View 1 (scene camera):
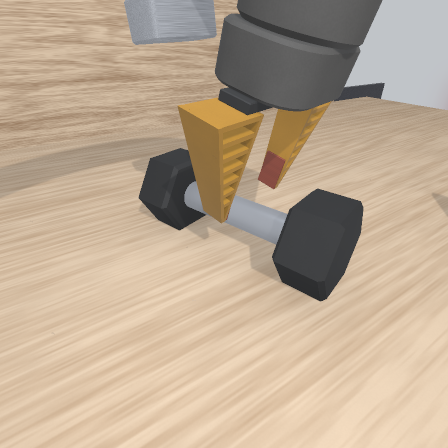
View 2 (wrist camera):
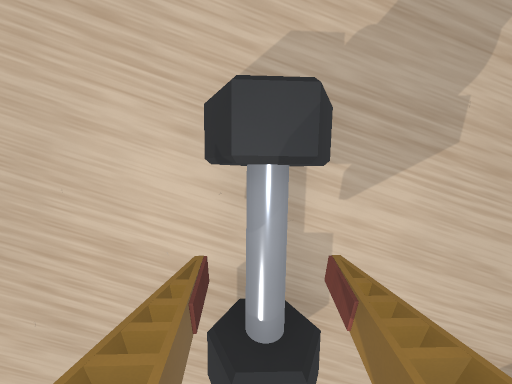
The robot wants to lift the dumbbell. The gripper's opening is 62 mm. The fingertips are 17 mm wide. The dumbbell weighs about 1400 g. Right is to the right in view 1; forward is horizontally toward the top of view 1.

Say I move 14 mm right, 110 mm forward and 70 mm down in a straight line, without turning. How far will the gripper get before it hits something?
About 27 mm
